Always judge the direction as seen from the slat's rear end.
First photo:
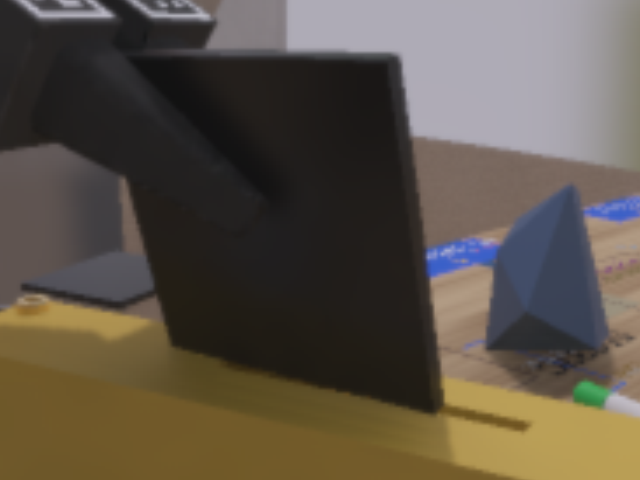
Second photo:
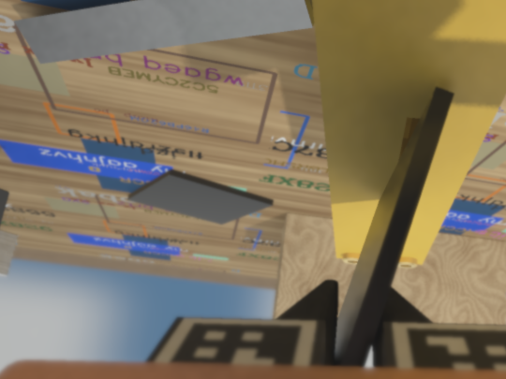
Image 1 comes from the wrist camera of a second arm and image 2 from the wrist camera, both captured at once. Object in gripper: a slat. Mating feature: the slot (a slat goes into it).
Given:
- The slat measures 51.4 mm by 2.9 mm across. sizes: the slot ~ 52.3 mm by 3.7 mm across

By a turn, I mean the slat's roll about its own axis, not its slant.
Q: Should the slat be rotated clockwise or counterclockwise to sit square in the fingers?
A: counterclockwise
